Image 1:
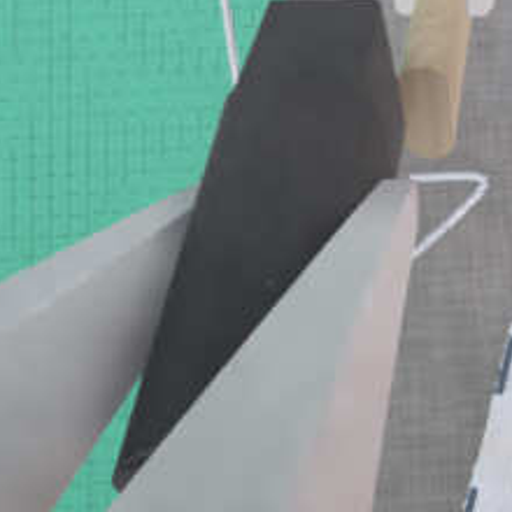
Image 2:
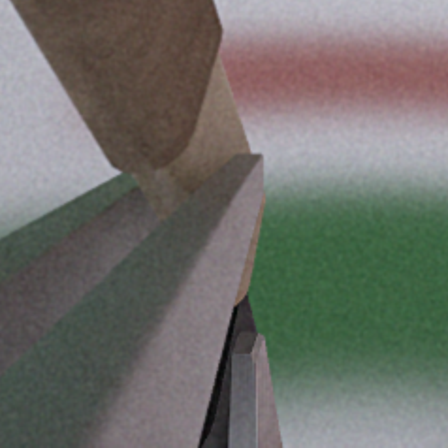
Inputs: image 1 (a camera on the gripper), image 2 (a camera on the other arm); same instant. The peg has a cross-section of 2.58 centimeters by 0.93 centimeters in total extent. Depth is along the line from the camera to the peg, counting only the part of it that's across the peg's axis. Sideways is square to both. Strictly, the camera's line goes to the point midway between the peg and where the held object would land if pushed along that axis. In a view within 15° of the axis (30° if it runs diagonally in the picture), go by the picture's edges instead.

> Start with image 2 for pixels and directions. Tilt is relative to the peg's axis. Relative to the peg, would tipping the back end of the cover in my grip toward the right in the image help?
No
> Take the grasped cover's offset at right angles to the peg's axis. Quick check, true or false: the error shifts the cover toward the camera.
True
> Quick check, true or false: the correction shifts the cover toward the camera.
False
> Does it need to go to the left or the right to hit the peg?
right
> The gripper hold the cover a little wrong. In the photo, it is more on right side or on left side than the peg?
Left side
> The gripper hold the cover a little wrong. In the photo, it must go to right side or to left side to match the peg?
Right side
